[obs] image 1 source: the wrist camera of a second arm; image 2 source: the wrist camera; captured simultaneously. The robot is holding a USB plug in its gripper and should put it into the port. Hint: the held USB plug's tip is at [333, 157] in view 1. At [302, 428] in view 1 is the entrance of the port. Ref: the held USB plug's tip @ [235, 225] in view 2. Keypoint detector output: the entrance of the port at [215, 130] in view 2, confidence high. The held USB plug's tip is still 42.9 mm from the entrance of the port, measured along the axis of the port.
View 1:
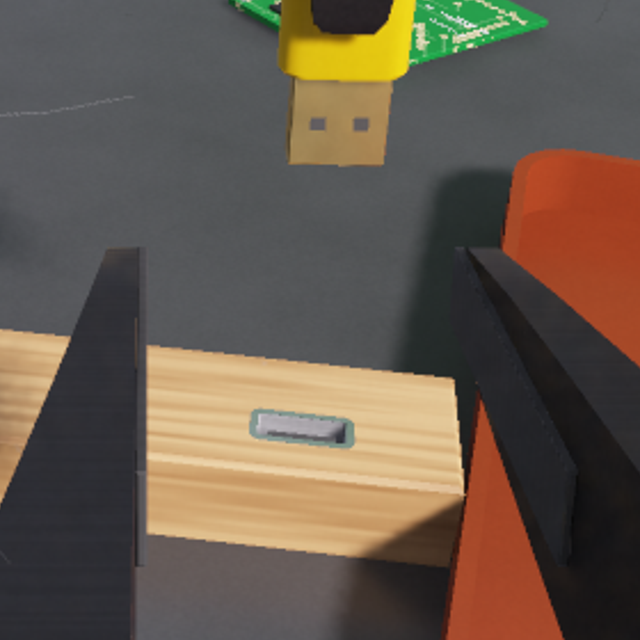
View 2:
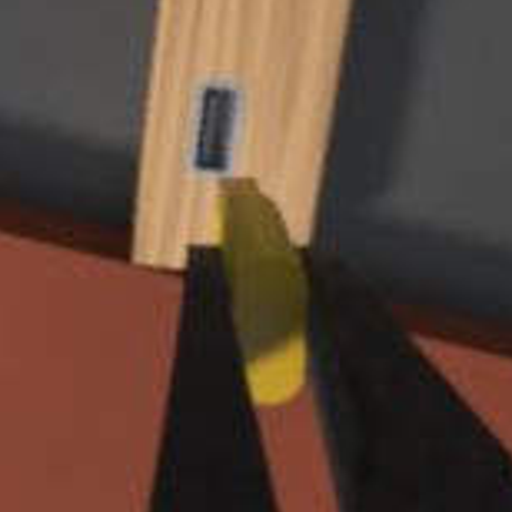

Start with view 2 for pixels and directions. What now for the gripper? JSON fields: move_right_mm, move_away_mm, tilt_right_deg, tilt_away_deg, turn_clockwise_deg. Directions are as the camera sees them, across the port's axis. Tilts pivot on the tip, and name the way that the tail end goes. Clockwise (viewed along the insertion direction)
{"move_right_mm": -0.2, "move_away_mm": 1.0, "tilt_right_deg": -2, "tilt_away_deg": 2, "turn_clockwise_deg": 6}
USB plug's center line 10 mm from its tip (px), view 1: [340, 84]
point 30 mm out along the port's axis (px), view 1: [328, 245]
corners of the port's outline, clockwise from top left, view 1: [258, 413], [346, 422], [346, 444], [256, 434]
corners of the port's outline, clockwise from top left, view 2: [204, 86], [238, 90], [226, 172], [193, 169]
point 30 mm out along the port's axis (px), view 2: [228, 198]
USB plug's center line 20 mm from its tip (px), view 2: [254, 284]
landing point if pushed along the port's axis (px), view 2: [216, 123]
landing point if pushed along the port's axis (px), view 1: [295, 428]
